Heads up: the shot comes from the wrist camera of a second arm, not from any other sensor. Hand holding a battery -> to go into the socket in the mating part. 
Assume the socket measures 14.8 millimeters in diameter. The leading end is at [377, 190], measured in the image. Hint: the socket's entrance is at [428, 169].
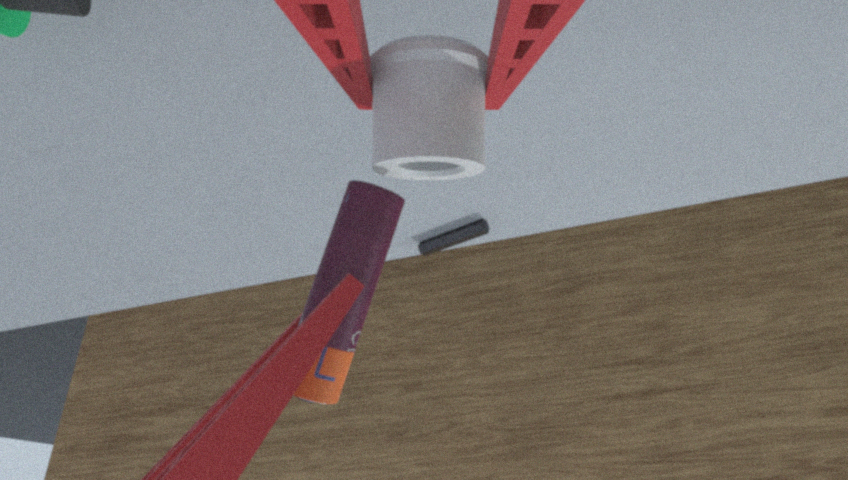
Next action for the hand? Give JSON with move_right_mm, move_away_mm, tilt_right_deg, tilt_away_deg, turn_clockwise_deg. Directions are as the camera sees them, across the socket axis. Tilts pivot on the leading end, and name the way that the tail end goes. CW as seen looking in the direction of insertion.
{"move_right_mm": 12.0, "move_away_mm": -4.9, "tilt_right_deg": 18, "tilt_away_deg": 2, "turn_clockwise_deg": 0}

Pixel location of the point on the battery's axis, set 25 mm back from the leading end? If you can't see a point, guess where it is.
[343, 289]

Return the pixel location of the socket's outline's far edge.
[427, 175]

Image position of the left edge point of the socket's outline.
[396, 169]

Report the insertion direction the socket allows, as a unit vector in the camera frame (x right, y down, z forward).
[0.01, -1.00, 0.08]

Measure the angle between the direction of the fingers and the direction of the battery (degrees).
21

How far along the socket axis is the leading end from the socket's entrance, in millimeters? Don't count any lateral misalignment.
4 mm

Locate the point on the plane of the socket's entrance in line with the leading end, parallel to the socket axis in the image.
[377, 173]

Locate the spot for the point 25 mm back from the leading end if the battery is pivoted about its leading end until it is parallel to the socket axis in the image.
[376, 295]
